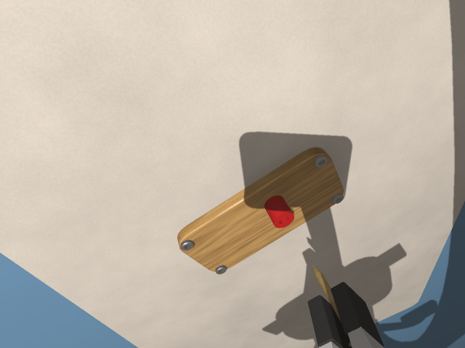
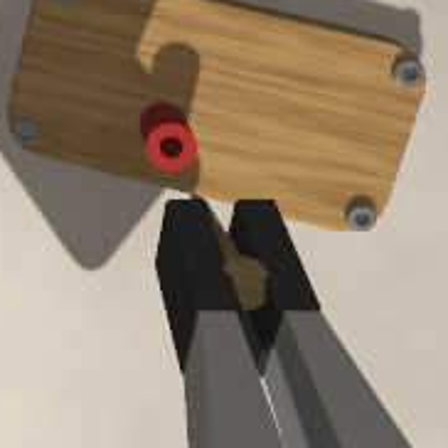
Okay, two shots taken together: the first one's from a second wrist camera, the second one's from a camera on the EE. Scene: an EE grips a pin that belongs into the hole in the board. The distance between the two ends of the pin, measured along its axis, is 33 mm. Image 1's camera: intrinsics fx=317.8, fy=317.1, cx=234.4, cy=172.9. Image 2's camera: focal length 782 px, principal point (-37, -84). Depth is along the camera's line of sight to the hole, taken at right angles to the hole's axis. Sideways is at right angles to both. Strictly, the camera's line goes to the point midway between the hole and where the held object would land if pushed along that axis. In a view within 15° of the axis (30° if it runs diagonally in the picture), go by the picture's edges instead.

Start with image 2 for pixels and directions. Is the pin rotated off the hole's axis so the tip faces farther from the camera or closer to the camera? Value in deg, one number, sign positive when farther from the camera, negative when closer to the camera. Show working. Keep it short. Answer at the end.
Tip at (192, 194)
30 mm back along its center line: (239, 275)
If it were straight, that would be at (231, 295)
The difference has a component of 16.1 px closer to the camera
At about 6.5 px/mm, that's 16.1 / 6.5 = 2.5 mm
Its back end leans asin(2.5 / 30) = 5° that way, so its tip points farther from the camera
Final answer: 5
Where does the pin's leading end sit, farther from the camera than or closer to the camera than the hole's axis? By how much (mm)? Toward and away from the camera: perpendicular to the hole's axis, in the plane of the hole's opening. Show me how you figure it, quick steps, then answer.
Image 2: tip at (192, 194), hole at (171, 147)
Image 1: tip at (312, 264), hole at (284, 220)
Let g be the gap along the axis, d the offset away from image 2's camera, and s the offset to the right in image 2
s ≈ 0.4 mm
In image 2 it looks 8.9 mm out along the axis: 0.43 g + 0.9 d = 8.9
In image 1 it looks 22.2 mm out along the axis: 0.83 g - 0.43 d + 0.35 s = 22.2
Solving: g = 25.4 mm, d = -2.3 mm
Final answer: Closer, 2.3 mm
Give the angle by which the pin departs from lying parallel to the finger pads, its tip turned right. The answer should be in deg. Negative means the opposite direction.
4
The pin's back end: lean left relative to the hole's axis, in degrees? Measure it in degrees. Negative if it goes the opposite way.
-4
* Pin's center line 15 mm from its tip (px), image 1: (331, 297)
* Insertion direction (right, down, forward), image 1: [-0.31, -0.63, 0.71]
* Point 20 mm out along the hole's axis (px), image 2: (188, 192)
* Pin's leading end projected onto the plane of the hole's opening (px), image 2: (169, 137)
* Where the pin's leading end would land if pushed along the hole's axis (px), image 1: (287, 221)
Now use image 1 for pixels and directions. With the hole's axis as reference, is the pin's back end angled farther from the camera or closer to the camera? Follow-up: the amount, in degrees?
Farther, 6 degrees
